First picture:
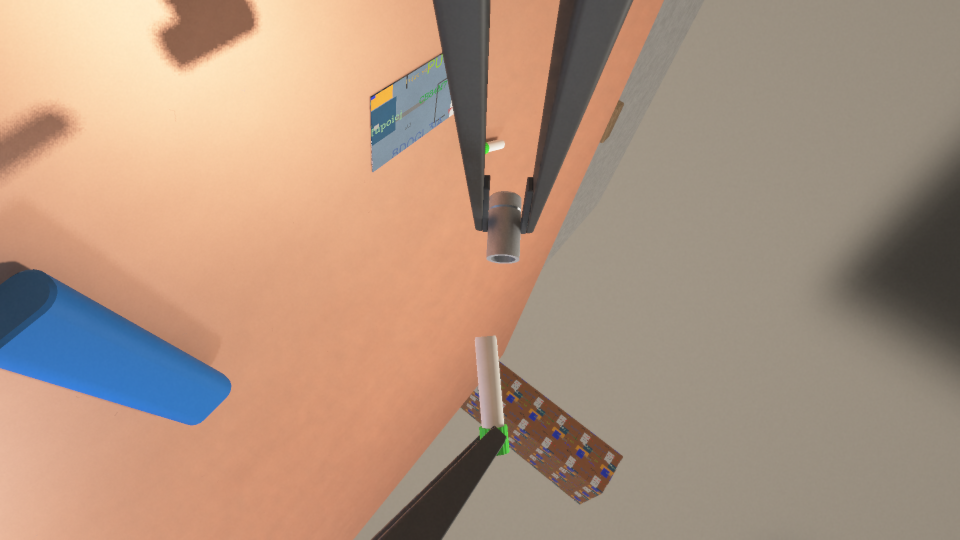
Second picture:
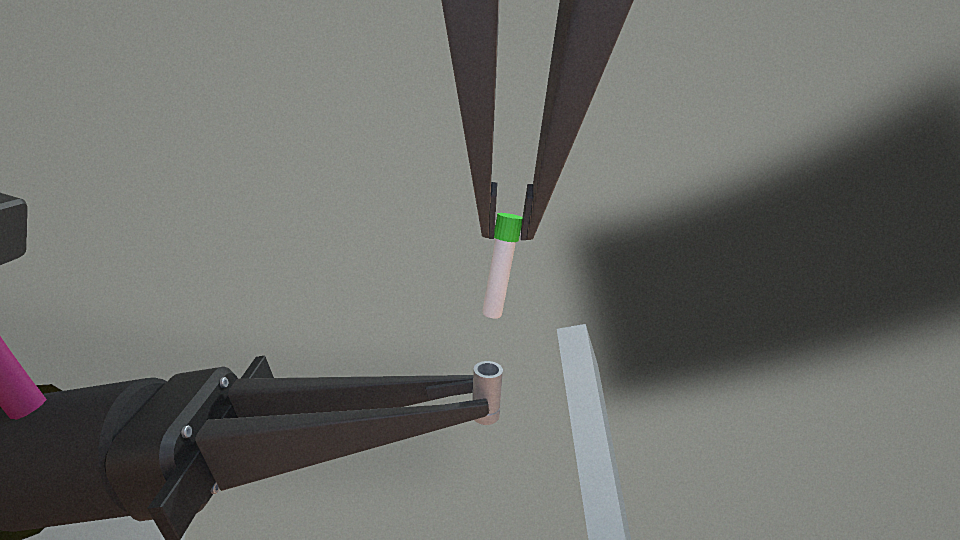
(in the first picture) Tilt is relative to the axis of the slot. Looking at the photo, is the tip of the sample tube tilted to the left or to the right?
To the left.
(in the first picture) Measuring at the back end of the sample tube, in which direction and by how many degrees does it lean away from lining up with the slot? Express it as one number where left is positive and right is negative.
-8°
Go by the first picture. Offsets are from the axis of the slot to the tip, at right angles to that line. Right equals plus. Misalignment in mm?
-5.3 mm
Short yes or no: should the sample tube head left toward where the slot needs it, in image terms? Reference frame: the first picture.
No
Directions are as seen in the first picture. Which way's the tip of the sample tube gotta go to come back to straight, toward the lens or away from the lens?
Away
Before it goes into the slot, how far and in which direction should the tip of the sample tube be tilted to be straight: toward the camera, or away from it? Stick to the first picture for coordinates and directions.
8° away from the camera
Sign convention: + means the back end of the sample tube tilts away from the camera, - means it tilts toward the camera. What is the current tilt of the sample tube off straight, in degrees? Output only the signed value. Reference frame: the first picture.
+8
